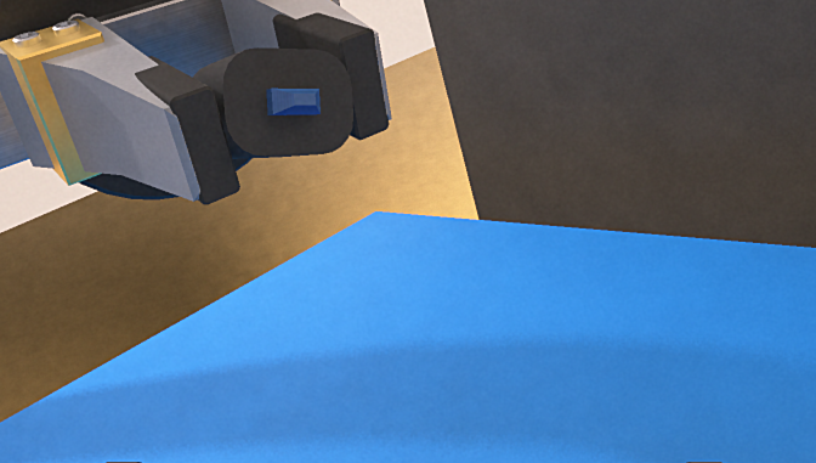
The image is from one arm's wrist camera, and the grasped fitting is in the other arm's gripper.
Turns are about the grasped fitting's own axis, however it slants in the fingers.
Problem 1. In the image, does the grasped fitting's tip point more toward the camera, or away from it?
Toward

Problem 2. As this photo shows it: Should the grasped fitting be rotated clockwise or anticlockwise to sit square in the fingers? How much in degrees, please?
Anticlockwise, 18.6°

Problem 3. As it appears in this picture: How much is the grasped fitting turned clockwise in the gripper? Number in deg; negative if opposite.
+18.6

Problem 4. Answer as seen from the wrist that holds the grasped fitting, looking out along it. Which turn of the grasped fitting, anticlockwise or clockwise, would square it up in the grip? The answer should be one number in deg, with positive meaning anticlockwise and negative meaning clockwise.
-18.6
